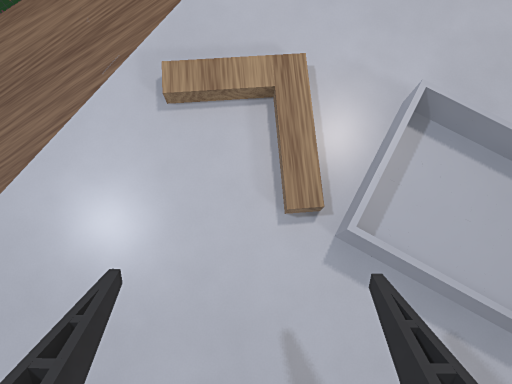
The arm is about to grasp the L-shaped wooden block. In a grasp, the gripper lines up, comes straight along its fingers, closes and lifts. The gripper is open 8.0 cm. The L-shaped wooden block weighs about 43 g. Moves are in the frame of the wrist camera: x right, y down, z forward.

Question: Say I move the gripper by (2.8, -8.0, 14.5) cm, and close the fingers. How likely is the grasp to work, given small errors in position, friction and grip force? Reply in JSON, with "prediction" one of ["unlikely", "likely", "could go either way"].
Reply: {"prediction": "likely"}

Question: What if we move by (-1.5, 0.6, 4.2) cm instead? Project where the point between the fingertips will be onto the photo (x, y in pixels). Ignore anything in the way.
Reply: (214, 271)

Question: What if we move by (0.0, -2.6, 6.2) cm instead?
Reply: (249, 195)

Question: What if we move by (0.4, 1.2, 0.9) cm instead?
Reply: (257, 305)

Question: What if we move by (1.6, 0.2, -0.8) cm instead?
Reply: (299, 292)

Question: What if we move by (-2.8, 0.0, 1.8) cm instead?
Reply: (172, 267)

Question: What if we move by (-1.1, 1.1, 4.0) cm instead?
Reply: (222, 283)

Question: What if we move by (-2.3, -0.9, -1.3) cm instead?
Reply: (165, 255)
